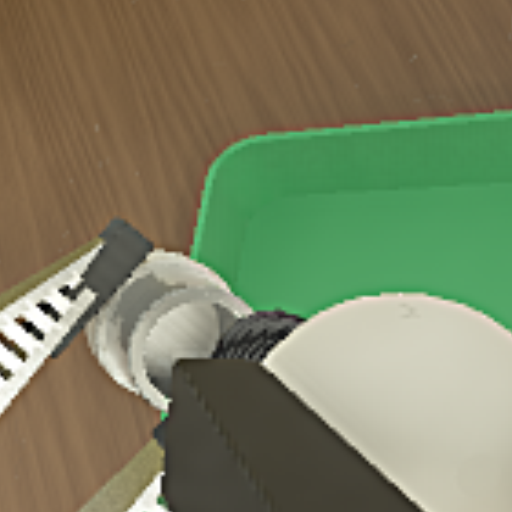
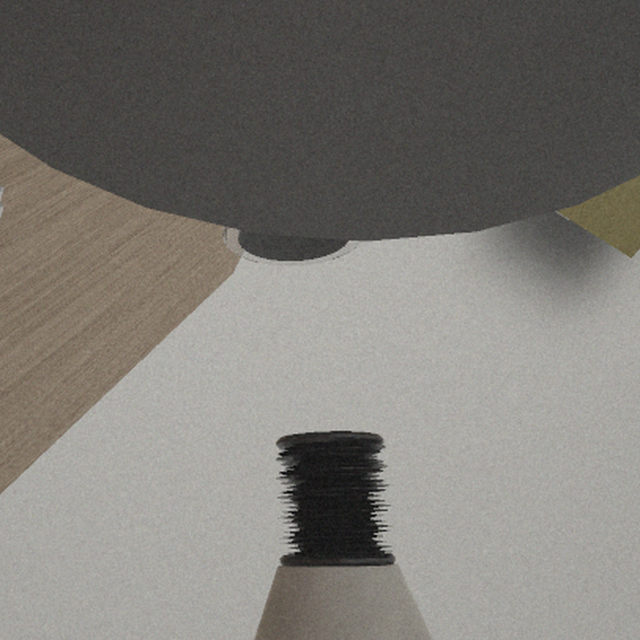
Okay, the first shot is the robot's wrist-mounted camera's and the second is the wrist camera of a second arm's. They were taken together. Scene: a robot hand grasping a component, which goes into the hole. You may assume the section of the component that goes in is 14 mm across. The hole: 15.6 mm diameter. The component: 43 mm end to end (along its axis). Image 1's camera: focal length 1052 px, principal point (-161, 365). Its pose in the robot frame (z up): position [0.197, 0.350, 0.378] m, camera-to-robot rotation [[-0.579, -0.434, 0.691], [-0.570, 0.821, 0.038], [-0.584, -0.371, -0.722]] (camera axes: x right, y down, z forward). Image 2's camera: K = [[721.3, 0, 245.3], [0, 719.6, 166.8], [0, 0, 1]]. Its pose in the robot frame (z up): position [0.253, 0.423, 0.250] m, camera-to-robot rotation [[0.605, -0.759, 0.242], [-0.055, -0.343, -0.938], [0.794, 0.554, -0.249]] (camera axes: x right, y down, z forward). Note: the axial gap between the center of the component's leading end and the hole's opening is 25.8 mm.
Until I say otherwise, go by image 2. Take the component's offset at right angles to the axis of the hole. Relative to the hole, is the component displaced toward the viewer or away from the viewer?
Away from the viewer
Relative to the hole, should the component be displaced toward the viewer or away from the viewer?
Toward the viewer
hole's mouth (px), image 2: (294, 238)
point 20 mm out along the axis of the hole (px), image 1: (244, 392)
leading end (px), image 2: (329, 438)
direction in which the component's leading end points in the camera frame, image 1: [-0.02, -0.21, 0.98]
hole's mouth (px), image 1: (196, 353)
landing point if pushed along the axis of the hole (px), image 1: (198, 318)
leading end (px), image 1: (263, 364)
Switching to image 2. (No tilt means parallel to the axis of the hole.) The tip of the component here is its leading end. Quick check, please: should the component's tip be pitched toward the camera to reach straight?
No
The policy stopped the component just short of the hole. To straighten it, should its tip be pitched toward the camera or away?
Its tip should be pitched away from the camera.
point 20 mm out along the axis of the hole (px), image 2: (301, 383)
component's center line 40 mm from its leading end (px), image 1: (457, 464)
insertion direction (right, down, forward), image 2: [-0.01, -0.86, 0.52]
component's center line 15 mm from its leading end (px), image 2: (338, 574)
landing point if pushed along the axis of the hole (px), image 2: (316, 250)
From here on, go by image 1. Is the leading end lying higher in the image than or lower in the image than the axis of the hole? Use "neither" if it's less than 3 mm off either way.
higher
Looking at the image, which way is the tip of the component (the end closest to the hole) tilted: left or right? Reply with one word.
left
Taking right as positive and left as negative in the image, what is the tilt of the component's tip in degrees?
-2°
